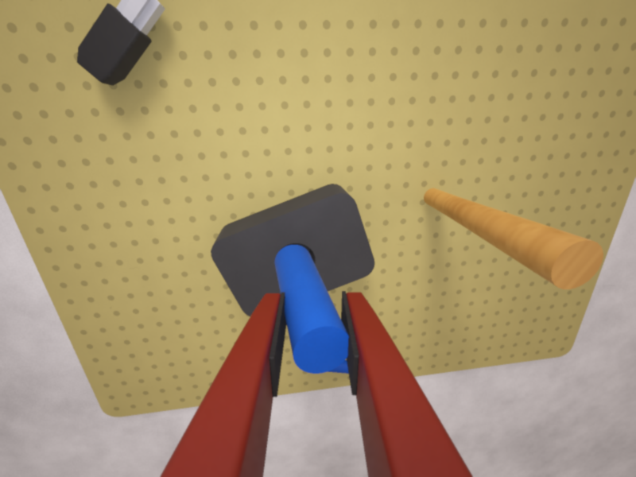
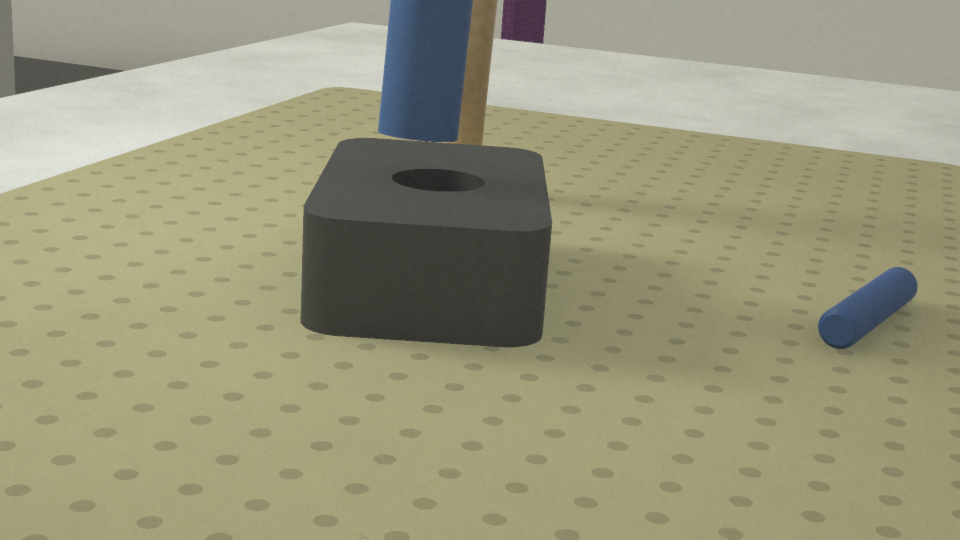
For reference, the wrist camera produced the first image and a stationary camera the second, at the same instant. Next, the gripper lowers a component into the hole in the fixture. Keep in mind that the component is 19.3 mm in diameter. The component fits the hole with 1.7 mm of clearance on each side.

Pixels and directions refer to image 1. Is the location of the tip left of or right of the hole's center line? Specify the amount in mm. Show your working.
Tip at (293, 261), hole at (295, 261)
Gap along the axis ≈ 10.5 mm
Pushed straight in, it lands at (292, 253)
Its miss has a component of 2.4 px left
Scale that way ≈ 1.77 px/mm
Offset = 2.4 / 1.77 = 1.4 mm
Answer: Left, 1.4 mm
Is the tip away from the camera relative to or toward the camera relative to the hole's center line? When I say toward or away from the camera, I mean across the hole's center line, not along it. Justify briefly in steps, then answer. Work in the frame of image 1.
Image 1: tip at (293, 261), hole at (295, 261)
Image 2: tip at (417, 135), hole at (438, 179)
Let g be the gap along the axis, d the offset away from image 1's camera, and s the offset to the right in image 1
s ≈ -1.3 mm
In image 1 it looks -0.2 mm out along the axis: 0.44 g + 0.9 d + 0.01 s = -0.2
In image 2 it looks 10.3 mm out along the axis: 0.97 g - 0.07 d + 0.23 s = 10.3
Solving: g = 10.5 mm, d = -5.4 mm
Answer: Toward
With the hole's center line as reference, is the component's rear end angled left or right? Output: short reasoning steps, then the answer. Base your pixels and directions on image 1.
Tip at (293, 261)
50 mm back along its center line: (312, 320)
If it were straight, that would be at (298, 321)
The difference has a component of 13.9 px right
At about 2.71 px/mm, that's 13.9 / 2.71 = 5.1 mm
Its rear end leans asin(5.1 / 50) = 6° that way, so its tip points left
Answer: Right
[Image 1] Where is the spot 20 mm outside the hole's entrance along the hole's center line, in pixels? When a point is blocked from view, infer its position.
(297, 278)
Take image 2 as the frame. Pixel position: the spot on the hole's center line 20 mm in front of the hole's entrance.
(443, 98)
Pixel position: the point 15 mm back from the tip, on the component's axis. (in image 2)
(424, 73)
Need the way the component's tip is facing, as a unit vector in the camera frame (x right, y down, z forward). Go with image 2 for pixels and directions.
[-0.11, 0.97, 0.21]
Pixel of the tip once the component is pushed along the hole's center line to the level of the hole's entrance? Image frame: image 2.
(415, 178)
